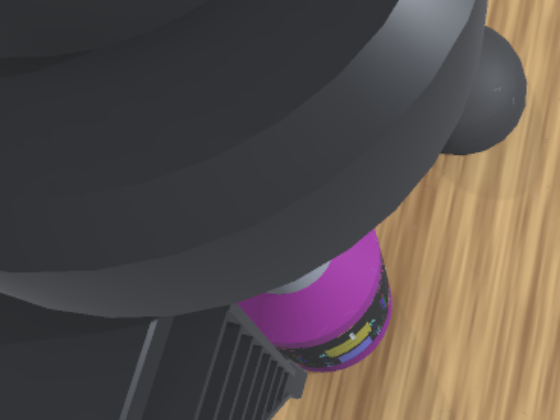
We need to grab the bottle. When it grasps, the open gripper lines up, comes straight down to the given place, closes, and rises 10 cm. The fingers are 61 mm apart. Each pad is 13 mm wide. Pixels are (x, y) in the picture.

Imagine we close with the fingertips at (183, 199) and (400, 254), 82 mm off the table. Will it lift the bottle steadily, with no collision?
Yes.
